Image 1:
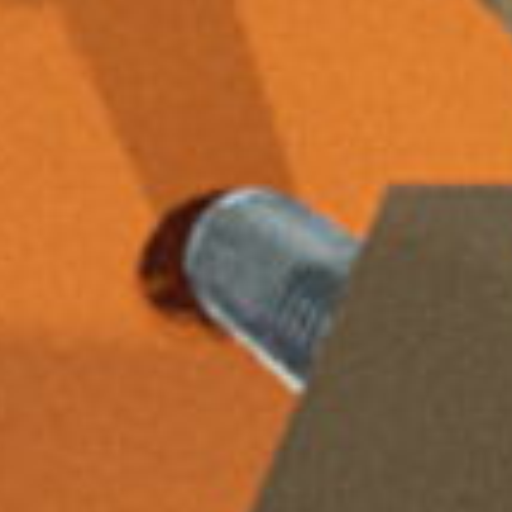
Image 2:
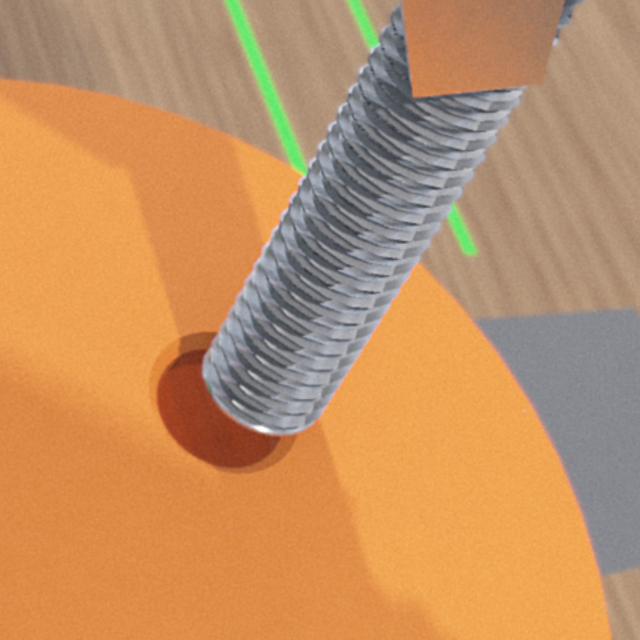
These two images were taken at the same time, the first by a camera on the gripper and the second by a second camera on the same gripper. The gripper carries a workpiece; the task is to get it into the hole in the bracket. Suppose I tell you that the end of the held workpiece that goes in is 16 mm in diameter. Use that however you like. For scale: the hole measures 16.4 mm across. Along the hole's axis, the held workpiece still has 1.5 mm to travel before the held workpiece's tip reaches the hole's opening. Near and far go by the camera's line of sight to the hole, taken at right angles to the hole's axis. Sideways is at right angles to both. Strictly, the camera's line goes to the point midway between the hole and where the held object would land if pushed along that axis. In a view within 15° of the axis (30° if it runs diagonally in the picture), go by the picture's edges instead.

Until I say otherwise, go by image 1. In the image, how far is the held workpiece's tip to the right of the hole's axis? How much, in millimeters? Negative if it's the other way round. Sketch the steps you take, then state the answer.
Tip at [252, 254], hole at [215, 269]
Gap along the axis ≈ 1.5 mm
Pushed straight in, it lands at [247, 249]
Its miss has a component of 38.0 px to the right
Scale that way ≈ 8.9 px/mm
Offset = 38.0 / 8.9 = 4.3 mm
Answer: 4.3
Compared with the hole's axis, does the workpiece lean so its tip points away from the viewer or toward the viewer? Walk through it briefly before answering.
If it were straight, the workpiece would be seen about 35° from end-on
It's seen about 26° from end-on
Its rear end leans 35 - 26 = 9° toward the viewer, so its tip points away from the viewer
Answer: Away
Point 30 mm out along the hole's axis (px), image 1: [326, 403]
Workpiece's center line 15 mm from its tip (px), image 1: [303, 293]
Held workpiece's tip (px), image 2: [261, 388]
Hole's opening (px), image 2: [226, 400]
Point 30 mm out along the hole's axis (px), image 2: [336, 258]
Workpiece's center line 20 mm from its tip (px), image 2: [328, 273]
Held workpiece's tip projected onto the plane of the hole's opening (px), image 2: [256, 394]
